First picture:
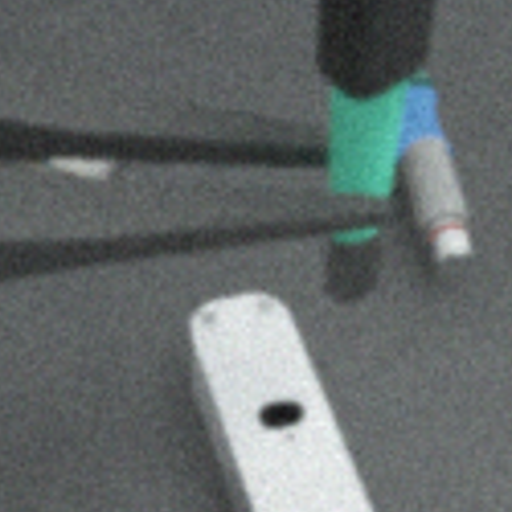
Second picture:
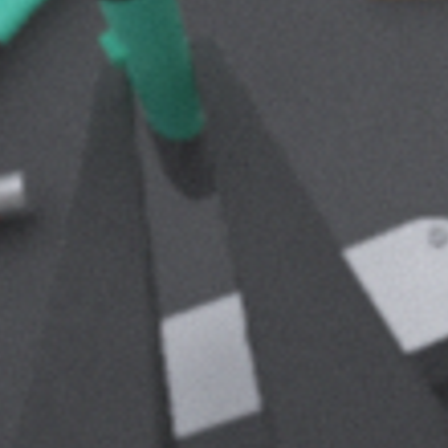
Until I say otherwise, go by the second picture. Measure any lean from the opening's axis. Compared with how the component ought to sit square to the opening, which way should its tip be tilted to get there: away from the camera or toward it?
Toward it
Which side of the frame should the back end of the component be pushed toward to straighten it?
Left
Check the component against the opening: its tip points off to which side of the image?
Left
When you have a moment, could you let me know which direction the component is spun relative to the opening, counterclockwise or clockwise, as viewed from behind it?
Counterclockwise
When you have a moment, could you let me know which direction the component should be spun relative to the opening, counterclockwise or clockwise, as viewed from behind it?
Clockwise
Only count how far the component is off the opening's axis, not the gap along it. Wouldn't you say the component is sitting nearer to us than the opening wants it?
No
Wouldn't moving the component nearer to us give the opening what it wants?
Yes
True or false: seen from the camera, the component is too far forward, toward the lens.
False
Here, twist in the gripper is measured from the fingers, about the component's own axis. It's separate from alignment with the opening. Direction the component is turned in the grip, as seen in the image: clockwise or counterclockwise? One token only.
counterclockwise
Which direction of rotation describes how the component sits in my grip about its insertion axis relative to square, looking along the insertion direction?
Counterclockwise
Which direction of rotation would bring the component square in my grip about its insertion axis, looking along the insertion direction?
Clockwise
